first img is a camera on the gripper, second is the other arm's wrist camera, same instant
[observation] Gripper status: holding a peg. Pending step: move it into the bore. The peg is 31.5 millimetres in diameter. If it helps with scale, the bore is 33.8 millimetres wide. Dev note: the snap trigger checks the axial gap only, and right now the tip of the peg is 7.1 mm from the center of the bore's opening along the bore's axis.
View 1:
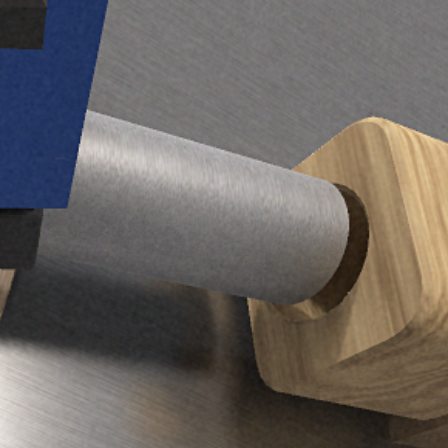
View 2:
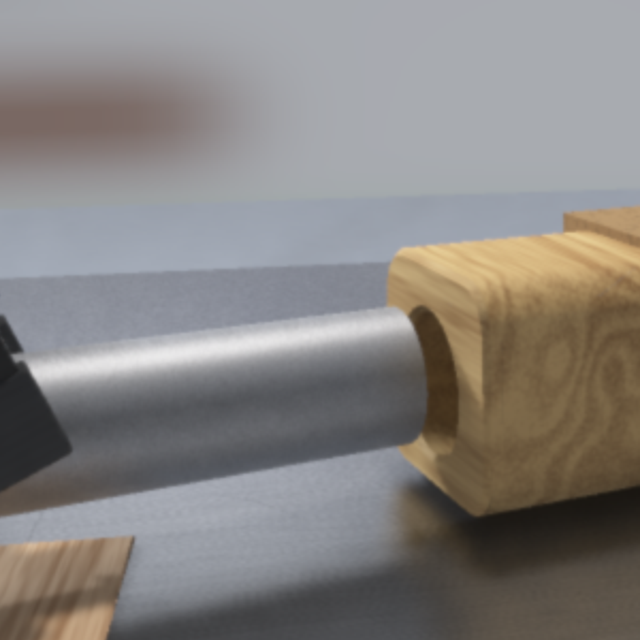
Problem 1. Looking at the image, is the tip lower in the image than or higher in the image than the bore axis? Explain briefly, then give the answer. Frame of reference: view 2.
Tip at (399, 375), bore at (428, 383)
Gap along the axis ≈ 7.1 mm
Pushed straight in, it lands at (427, 371)
Its miss has a component of 12.2 px toward the top of the picture
Scale that way ≈ 4.36 px/mm
Offset = 12.2 / 4.36 = 2.8 mm
Answer: higher

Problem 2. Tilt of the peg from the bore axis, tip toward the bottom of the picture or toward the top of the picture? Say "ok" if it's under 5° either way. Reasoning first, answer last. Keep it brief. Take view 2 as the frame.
Tip at (399, 375)
50 mm back along its center line: (179, 408)
If it were straight, that would be at (177, 405)
The difference has a component of 3.1 px toward the bottom of the picture
At about 4.77 px/mm, that's 3.1 / 4.77 = 0.6 mm
Its rear end leans asin(0.6 / 50) = 1° that way, so its tip points toward the top of the picture
Answer: ok

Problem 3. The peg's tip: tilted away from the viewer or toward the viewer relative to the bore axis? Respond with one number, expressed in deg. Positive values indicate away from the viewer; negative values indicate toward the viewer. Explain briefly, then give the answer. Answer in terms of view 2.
If it were straight, the peg would be seen about 70° from end-on
It's seen about 68° from end-on
Its rear end leans 70 - 68 = 2° toward the viewer, so its tip points away from the viewer
Answer: +2

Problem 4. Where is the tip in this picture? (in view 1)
(296, 242)

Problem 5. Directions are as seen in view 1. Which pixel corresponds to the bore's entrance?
(309, 254)

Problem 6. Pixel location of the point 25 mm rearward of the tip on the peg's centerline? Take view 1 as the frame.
(215, 221)

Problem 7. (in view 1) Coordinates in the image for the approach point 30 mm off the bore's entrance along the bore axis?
(213, 226)

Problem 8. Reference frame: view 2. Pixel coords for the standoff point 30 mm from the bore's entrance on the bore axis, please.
(301, 401)

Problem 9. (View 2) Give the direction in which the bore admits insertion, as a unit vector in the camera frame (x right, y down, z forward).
[0.89, -0.07, 0.45]

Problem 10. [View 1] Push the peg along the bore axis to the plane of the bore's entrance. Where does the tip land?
(318, 248)

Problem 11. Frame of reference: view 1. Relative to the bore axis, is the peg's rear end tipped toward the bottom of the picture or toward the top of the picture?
down

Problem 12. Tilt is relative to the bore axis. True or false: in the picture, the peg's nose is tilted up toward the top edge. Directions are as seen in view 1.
True

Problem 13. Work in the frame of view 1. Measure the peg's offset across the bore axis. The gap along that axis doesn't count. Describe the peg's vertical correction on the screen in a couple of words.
Move it down

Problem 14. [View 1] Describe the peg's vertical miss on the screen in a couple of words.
Too far up
